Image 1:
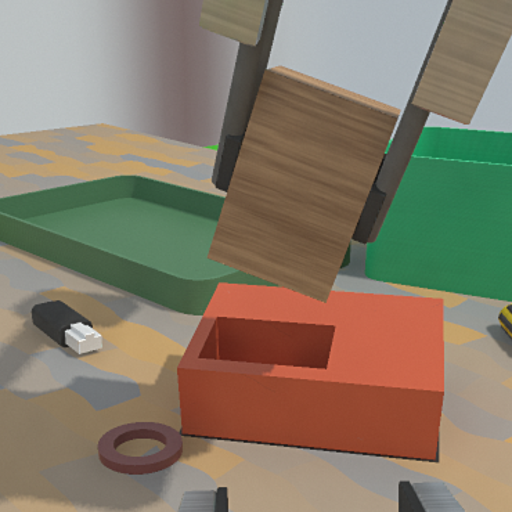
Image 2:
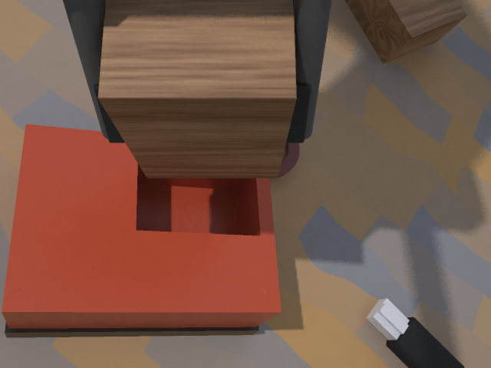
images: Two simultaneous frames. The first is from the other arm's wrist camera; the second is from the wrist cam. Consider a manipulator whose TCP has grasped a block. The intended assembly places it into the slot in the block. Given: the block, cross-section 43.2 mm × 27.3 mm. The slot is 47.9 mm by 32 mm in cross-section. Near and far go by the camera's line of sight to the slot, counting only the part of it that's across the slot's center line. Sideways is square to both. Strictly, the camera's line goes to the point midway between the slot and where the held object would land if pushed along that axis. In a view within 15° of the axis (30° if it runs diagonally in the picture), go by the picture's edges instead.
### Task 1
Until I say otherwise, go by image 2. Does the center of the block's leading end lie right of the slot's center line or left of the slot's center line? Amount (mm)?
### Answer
5.1 mm left
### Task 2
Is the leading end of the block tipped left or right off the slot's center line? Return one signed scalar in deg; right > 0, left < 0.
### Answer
+11
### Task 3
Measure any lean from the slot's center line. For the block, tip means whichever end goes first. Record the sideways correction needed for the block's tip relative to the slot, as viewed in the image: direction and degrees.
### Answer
Left, 11°
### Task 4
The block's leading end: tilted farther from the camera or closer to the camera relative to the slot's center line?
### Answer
Farther
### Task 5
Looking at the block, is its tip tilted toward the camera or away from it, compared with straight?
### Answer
away
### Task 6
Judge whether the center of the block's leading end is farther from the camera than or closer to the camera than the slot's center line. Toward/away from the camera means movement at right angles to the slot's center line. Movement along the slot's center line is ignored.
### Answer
Farther
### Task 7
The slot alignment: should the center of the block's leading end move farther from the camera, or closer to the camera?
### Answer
Closer
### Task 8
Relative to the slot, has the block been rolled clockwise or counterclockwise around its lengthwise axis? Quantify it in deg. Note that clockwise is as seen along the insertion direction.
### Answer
2° clockwise
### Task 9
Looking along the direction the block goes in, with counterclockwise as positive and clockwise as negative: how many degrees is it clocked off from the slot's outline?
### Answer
-2°
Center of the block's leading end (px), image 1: [273, 269]
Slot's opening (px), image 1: [268, 341]
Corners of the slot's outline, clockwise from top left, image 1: [217, 316], [335, 325], [326, 369], [197, 357]
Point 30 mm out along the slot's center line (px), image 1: [268, 270]
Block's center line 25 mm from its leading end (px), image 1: [296, 203]
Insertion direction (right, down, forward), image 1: [0.02, 0.84, 0.55]
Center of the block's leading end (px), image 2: [213, 139]
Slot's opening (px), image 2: [199, 194]
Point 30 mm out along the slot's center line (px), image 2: [219, 159]
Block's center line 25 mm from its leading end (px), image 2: [208, 110]
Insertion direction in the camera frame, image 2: [-0.29, 0.41, 0.86]
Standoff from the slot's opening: 33.1 mm
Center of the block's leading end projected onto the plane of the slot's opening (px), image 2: [192, 180]
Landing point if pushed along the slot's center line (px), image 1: [273, 349]
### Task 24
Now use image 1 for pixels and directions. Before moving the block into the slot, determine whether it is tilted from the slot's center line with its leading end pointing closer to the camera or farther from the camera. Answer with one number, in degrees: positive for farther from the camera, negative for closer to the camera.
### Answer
-6
